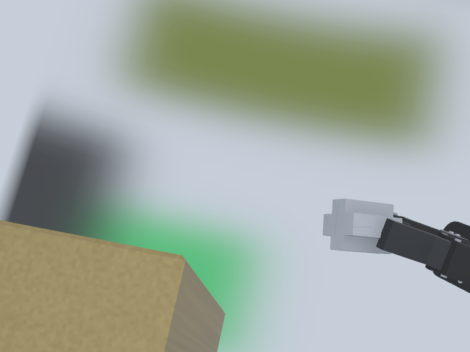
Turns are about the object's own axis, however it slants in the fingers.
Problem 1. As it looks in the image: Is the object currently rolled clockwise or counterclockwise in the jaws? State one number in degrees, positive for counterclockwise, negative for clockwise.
+16.0

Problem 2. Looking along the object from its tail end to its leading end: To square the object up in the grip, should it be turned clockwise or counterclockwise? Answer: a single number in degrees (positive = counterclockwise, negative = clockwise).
+16.0
